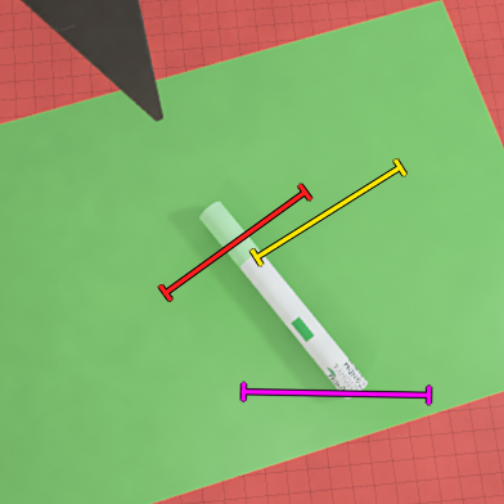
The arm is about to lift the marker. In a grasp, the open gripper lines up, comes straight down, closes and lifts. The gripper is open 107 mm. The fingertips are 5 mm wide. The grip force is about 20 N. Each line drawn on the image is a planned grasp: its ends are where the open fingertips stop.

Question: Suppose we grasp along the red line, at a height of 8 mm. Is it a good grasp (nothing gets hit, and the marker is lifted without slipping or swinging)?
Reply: Yes.
